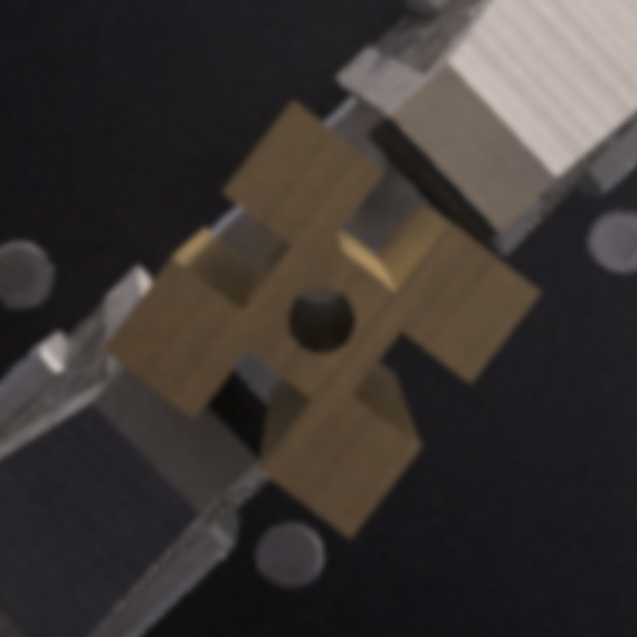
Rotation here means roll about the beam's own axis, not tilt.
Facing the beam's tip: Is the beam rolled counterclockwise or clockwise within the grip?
counterclockwise

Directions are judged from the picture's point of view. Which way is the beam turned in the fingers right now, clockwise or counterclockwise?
counterclockwise
